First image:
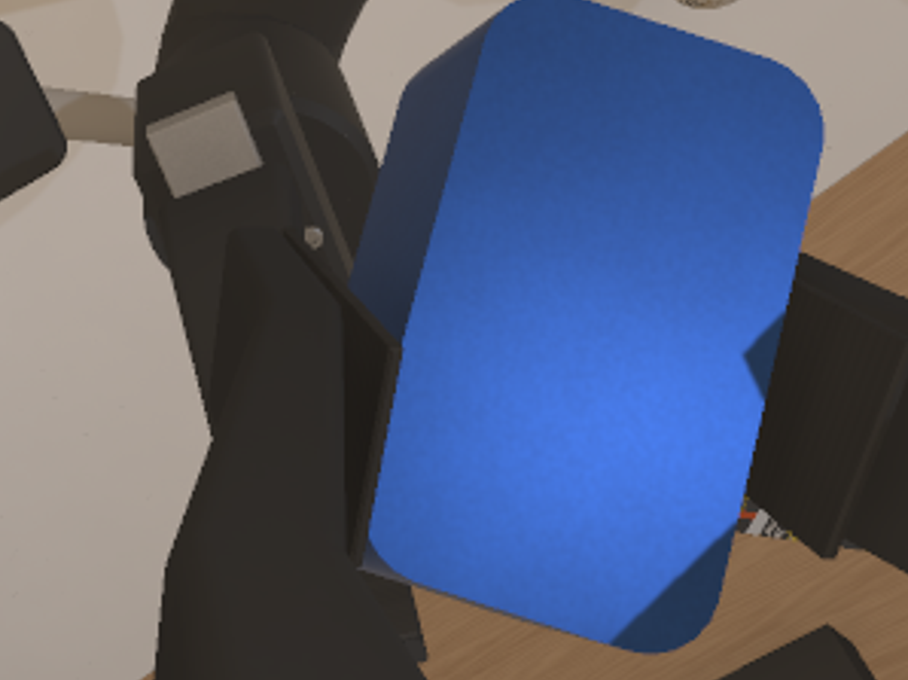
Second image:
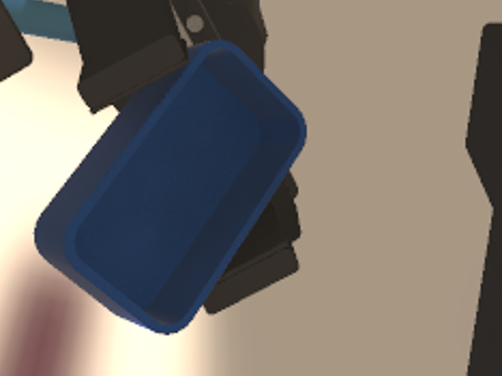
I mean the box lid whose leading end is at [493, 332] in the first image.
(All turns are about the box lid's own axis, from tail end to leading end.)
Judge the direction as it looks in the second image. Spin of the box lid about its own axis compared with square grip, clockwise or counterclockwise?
counterclockwise
